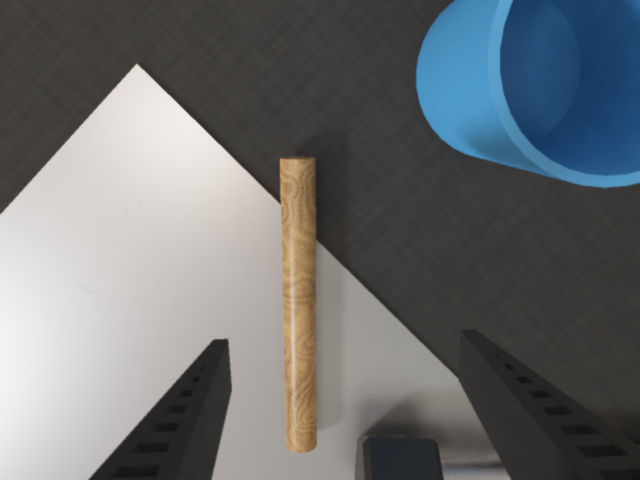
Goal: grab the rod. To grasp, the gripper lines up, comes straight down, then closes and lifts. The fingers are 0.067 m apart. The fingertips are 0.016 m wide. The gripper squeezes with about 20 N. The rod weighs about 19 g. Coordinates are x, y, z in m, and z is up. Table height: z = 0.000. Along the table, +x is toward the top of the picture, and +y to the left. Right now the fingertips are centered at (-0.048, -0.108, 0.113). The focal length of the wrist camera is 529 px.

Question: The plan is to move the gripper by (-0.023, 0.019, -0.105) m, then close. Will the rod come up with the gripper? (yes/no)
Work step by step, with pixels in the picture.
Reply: Open fingertips: (222, 308) and (358, 303)
Their height above the table: 0.008 m
Way in: clear.
The fingers overlap it by 0.008 m from their tips.
Width at the pads: 0.015 m
Once gripped, the pads press on it head-on.
Weight: about 19 g
Center of mass: (299, 310), 0.002 m horizontally from the middle of where it's gripped
The pads can hold that.
Answer: yes

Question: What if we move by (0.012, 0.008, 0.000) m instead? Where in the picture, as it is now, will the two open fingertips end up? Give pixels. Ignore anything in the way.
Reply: (200, 325) and (434, 316)

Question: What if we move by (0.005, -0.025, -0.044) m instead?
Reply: (313, 297) and (493, 290)
